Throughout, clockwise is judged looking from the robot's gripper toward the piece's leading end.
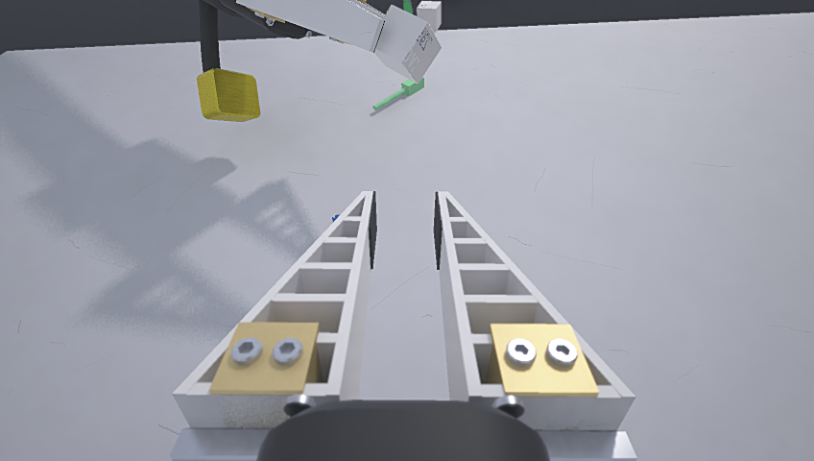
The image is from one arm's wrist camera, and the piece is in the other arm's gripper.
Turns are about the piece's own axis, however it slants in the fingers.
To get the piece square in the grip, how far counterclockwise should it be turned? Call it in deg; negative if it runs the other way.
-20
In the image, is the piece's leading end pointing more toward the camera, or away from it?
toward
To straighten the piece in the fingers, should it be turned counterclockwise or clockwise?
clockwise
